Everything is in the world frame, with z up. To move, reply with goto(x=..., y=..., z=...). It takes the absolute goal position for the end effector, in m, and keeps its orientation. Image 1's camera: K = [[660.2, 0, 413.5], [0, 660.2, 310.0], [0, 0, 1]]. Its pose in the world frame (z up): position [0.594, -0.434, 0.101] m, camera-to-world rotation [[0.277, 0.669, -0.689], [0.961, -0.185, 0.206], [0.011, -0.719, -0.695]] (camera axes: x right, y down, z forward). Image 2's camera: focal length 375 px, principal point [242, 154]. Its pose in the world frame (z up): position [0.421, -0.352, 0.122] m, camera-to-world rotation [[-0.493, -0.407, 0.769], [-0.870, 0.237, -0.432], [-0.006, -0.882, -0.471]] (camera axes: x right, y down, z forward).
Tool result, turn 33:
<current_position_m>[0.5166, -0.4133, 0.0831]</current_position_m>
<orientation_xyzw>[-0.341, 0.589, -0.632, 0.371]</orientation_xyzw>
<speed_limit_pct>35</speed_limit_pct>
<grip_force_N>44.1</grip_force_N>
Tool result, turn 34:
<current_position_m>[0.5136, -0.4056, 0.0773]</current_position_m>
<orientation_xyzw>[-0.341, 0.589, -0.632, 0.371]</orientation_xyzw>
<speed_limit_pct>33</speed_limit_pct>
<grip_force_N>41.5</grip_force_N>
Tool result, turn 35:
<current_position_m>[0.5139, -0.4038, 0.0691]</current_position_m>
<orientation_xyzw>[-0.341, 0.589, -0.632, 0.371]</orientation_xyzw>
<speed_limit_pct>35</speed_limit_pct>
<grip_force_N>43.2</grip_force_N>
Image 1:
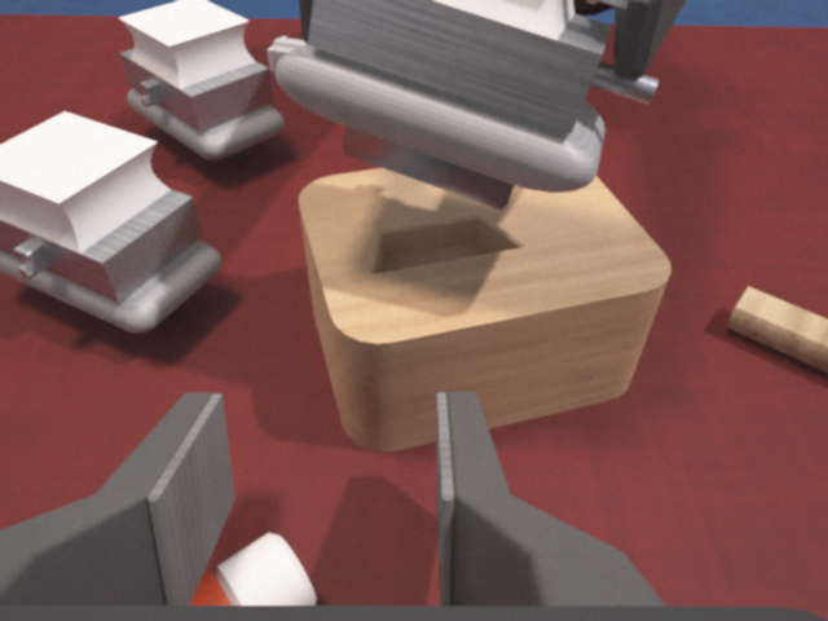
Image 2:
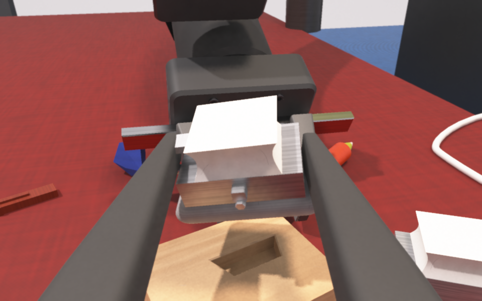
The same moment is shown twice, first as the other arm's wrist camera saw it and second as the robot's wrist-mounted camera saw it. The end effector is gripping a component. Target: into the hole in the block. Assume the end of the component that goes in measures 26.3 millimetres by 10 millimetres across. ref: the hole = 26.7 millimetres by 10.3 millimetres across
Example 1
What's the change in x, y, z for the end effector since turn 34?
[0.0003, 0.0018, -0.0082]

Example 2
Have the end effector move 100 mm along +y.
goto(x=0.5139, y=-0.3038, z=0.0691)

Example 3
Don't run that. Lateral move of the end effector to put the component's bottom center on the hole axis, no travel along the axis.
goto(x=0.5104, y=-0.4004, z=0.0691)

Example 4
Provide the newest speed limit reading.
35%
